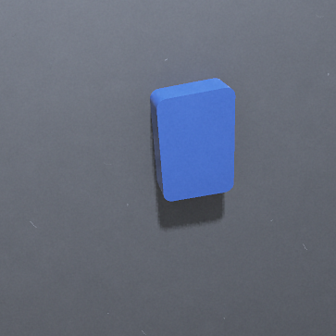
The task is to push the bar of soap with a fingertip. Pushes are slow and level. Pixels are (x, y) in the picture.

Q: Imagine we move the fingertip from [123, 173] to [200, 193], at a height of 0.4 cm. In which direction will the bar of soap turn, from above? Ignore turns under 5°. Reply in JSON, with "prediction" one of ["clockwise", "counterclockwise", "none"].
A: {"prediction": "counterclockwise"}
